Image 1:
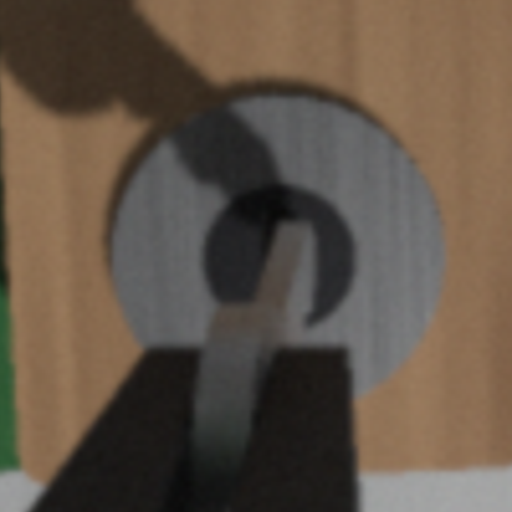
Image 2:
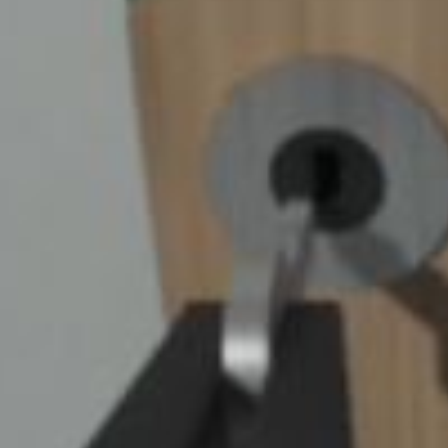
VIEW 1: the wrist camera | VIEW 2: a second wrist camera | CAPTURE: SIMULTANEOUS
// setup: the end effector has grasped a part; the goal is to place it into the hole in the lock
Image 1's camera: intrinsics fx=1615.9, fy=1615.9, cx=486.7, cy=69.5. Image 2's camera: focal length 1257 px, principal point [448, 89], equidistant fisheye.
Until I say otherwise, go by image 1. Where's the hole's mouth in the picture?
[279, 259]
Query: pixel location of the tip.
[300, 253]
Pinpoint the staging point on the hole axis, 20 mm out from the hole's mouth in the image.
[267, 324]
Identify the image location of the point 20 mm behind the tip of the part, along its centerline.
[272, 353]
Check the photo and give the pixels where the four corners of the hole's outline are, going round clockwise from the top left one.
[260, 213], [296, 212], [298, 305], [263, 306]
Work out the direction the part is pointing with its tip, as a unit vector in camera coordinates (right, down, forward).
[0.00, -0.28, 0.96]
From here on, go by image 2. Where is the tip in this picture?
[303, 213]
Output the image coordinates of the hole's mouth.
[327, 181]
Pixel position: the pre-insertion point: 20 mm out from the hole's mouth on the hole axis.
[296, 271]
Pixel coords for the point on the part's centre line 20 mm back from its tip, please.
[282, 287]
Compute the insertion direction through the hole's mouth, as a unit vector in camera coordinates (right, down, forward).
[0.07, -0.40, 0.91]
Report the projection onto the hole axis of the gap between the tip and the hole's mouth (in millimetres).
5
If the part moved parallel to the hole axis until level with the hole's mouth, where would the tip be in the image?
[310, 193]
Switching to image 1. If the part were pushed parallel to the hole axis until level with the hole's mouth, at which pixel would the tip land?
[302, 240]
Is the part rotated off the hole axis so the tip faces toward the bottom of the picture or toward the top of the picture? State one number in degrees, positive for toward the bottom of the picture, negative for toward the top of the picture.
-8
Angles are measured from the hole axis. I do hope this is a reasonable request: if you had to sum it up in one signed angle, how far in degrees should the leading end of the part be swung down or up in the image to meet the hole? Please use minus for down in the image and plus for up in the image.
-8°
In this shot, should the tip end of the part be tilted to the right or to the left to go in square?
It should be tilted to the left.
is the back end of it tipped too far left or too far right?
left
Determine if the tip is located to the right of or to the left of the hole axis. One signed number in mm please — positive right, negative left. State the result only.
2
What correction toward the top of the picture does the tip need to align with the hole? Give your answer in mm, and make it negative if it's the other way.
-2
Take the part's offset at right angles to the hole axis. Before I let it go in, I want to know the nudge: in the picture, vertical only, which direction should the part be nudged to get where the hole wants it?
Down
